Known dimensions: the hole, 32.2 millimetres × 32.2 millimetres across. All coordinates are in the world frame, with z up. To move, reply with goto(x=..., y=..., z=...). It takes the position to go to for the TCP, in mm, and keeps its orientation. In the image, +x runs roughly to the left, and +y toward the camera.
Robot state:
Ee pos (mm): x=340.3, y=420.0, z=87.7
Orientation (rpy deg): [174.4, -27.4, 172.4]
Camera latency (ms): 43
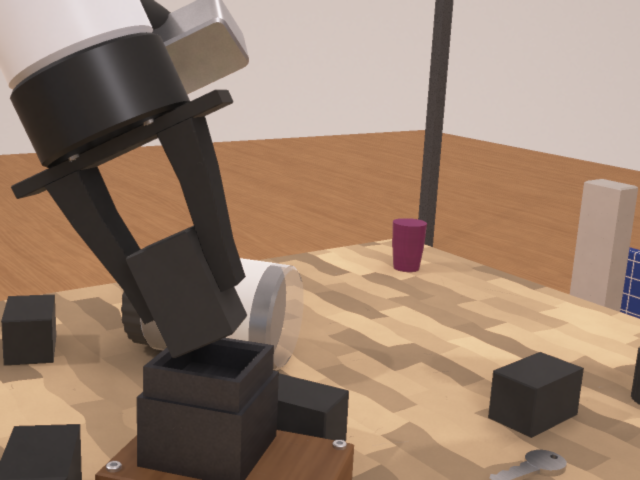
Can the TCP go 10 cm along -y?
goto(x=340.3, y=320.0, z=87.7)
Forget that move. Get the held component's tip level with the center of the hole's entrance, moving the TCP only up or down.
goto(x=340.3, y=420.0, z=78.3)
